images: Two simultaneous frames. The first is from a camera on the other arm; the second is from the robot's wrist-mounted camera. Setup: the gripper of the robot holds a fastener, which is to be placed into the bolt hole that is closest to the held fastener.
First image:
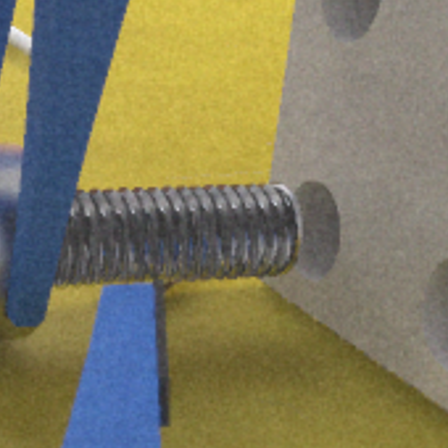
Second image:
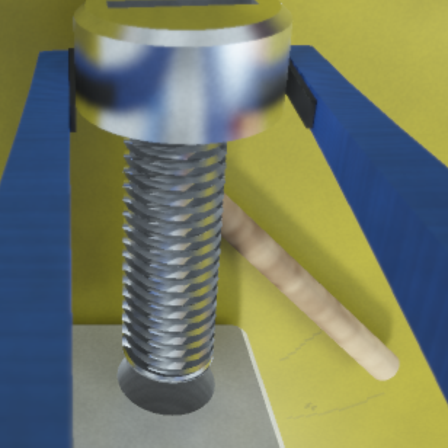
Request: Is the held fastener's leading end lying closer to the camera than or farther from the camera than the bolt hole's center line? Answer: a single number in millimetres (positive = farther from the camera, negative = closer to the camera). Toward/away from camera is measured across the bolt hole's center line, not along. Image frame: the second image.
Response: -0.6
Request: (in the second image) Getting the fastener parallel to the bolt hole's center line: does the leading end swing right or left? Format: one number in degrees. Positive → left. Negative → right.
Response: 0.0
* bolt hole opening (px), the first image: [312, 230]
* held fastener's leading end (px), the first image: [281, 229]
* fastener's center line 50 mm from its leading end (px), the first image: [61, 239]
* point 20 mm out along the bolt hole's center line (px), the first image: [229, 234]
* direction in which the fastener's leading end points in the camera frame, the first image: [0.93, -0.08, 0.36]
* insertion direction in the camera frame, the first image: [0.93, -0.08, 0.36]
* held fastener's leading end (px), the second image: [166, 352]
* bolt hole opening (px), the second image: [165, 378]
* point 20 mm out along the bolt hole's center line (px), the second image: [168, 304]
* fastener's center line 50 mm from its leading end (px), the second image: [175, 146]
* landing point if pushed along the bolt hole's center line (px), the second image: [165, 379]
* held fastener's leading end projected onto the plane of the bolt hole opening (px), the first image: [312, 228]
